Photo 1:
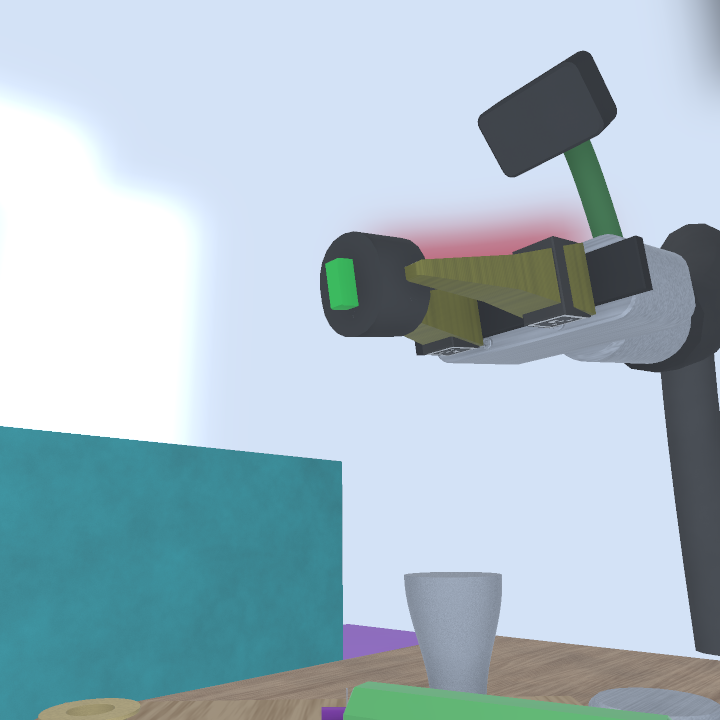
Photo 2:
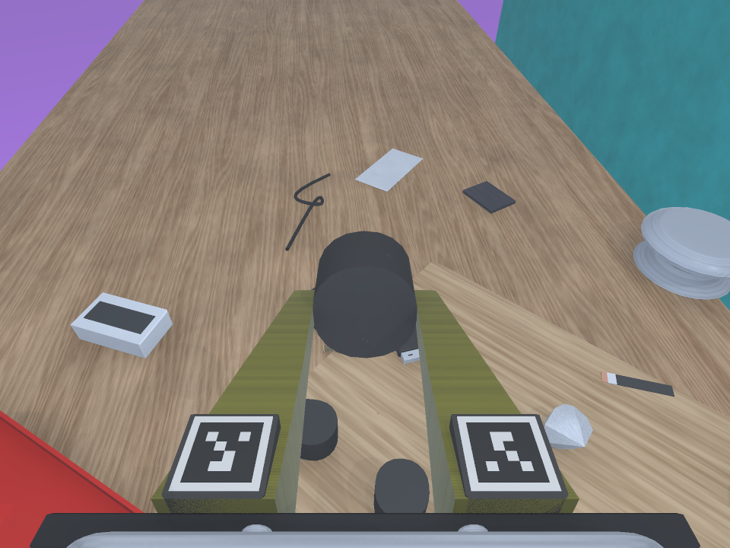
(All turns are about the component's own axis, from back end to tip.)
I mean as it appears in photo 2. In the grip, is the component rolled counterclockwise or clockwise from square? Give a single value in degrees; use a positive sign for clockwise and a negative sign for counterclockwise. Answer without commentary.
-2
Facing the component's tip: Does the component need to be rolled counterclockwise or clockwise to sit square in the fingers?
counterclockwise
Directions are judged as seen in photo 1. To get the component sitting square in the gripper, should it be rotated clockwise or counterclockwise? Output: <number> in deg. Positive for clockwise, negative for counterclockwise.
-2
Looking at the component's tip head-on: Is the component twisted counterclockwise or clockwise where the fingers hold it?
clockwise
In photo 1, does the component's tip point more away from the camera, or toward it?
toward
